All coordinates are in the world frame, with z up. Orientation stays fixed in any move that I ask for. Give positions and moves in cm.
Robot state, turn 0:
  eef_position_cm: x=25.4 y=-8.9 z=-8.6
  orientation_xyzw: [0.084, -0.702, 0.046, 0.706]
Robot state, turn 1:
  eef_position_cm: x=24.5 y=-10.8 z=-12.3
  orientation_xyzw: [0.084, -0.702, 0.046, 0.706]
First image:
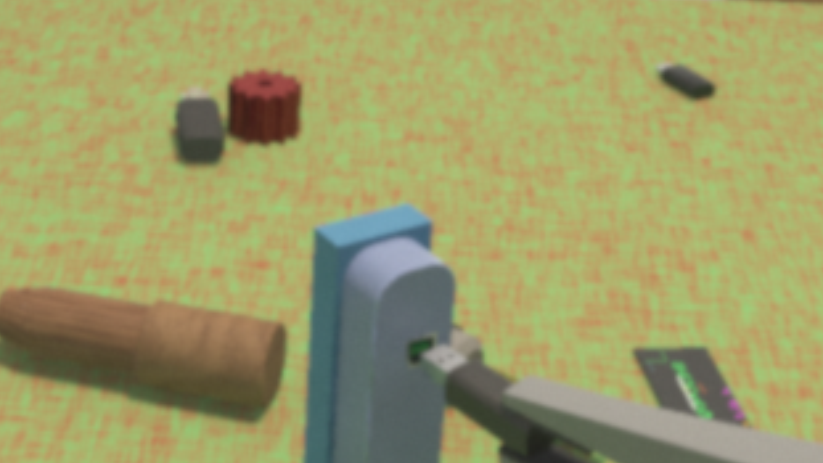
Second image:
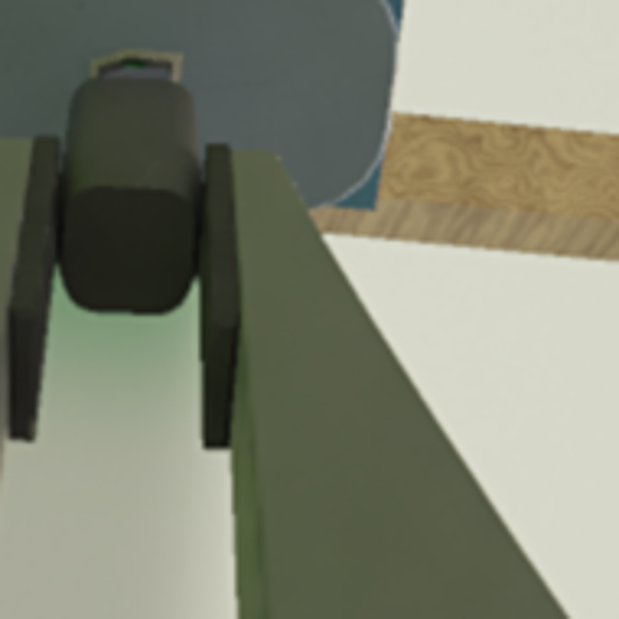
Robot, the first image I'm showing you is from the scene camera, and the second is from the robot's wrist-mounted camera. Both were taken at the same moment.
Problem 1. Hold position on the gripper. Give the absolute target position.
x=24.5 y=-10.8 z=-12.3
